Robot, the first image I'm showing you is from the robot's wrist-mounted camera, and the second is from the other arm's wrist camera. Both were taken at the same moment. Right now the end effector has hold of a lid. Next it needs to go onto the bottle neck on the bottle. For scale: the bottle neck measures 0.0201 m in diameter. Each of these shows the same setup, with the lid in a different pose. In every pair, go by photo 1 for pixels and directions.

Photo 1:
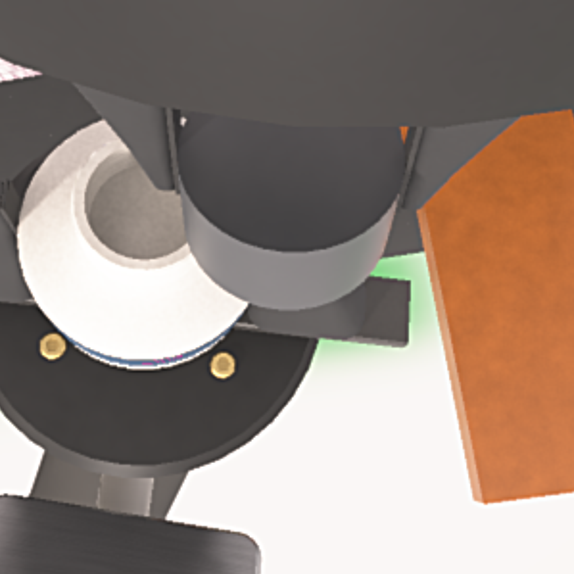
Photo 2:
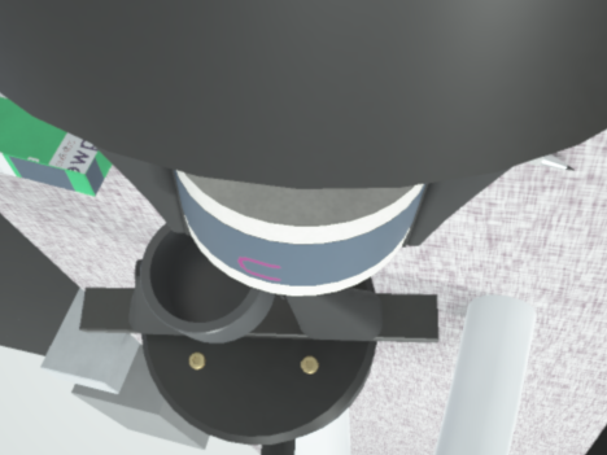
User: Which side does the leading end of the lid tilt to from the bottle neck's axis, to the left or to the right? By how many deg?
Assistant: 5 deg right

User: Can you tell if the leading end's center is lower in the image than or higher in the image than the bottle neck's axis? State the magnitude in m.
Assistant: 0.0038 m lower

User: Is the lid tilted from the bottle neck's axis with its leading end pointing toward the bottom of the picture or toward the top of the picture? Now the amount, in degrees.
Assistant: 17 deg down
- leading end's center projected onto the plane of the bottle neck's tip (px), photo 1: [278, 231]

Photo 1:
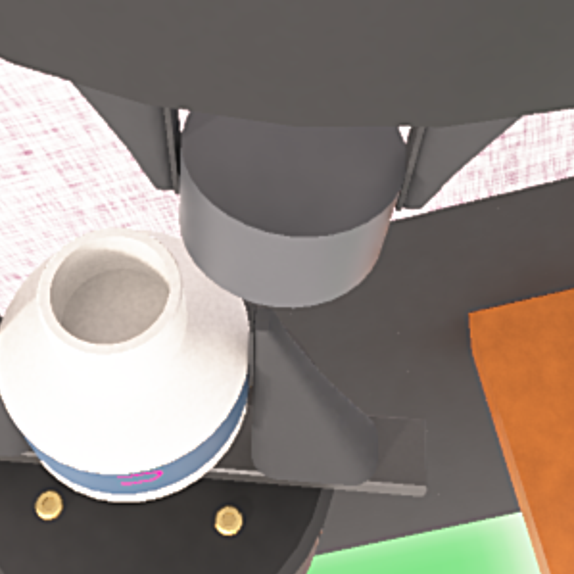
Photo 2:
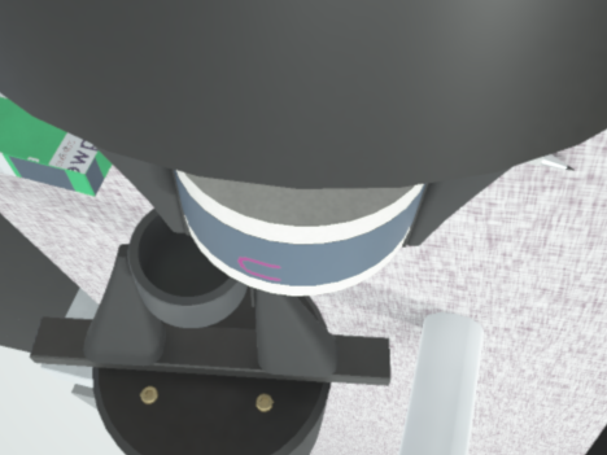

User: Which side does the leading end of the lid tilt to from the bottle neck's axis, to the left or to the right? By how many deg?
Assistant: 5 deg left

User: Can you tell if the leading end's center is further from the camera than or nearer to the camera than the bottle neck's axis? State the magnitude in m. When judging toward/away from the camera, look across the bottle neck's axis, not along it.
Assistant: 0.0005 m further

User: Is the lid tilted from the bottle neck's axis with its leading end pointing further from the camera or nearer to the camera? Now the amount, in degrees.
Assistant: 5 deg nearer
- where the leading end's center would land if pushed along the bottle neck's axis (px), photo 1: [278, 266]
